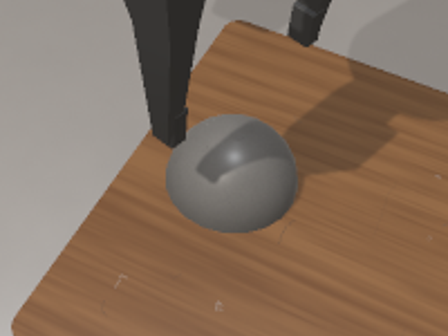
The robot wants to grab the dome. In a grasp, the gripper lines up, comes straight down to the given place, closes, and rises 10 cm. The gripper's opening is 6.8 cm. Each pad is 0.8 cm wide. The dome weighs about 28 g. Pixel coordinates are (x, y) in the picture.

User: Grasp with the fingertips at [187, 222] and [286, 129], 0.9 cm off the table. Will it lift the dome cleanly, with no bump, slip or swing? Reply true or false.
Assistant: true
